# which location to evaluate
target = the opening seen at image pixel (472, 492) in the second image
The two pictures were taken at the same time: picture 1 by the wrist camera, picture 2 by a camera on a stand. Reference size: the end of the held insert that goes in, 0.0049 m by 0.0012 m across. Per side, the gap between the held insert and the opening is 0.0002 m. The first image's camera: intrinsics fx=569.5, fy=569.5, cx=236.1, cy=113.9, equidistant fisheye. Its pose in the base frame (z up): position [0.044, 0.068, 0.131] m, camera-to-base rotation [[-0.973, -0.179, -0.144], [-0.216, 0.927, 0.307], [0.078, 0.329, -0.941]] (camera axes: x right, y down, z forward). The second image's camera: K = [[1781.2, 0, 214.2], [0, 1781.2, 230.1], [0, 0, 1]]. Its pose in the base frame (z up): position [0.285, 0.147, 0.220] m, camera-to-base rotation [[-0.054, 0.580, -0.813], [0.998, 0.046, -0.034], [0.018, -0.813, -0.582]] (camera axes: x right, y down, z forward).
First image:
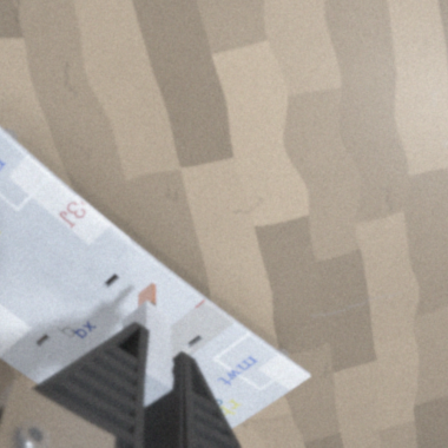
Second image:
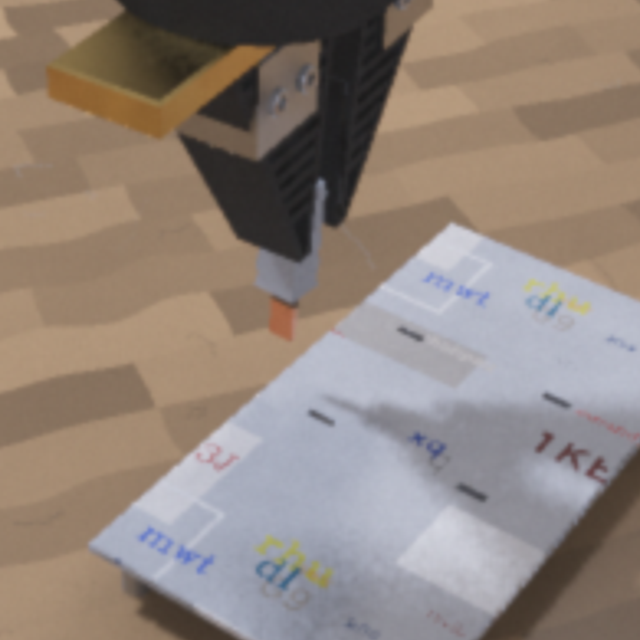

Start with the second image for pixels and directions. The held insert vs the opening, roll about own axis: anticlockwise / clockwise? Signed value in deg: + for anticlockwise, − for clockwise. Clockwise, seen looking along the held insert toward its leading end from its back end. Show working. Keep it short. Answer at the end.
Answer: Across its leading end, its midline runs from [271, 329] to [293, 340]
Matched to the opening, that would run from [270, 330] to [293, 340]
So it's rolled about 2° clockwise
=> -2
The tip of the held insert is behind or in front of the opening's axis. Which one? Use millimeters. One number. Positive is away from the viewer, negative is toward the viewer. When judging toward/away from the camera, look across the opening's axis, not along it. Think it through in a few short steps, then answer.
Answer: The second image: leading end at [282, 335], opening at [472, 492]
The first image: leading end at [147, 288], opening at [42, 340]
Let g be the gap along the axis, d the offset away from the second image's camera, and s the offset to the right in the second image
s ≈ -35.0 mm
In the second image it looks 22.0 mm out along the axis: 0.73 g + 0.68 d + 0.05 s = 22.0
In the first image it looks 19.9 mm across the axis (right is positive): 1.0 d + 0.1 s = 19.9
Solving: g = 10.7 mm, d = 23.4 mm
=> 23.4
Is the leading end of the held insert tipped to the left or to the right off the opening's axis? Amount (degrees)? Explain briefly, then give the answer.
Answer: Leading end at [282, 335]
10 mm back along its center line: [285, 289]
If it were straight, that would be at [284, 290]
The difference has a component of 1.2 px to the right
At about 5.75 px/mm, that's 1.2 / 5.75 = 0.2 mm
Its back end leans asin(0.2 / 10) = 1° that way, so its leading end points to the left
=> 1 degree left
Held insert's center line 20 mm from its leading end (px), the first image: [145, 347]
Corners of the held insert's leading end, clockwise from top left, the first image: [138, 293], [152, 281], [156, 284], [142, 295]
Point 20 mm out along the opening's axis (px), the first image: [27, 390]
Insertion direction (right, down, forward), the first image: [-0.08, -0.33, 0.94]
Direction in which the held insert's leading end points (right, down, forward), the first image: [-0.11, -0.36, 0.93]
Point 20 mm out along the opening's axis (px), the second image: [485, 402]
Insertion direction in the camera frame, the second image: [-0.02, 0.81, 0.58]
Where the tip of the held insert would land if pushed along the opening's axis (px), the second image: [279, 381]
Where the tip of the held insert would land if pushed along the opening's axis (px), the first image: [149, 263]
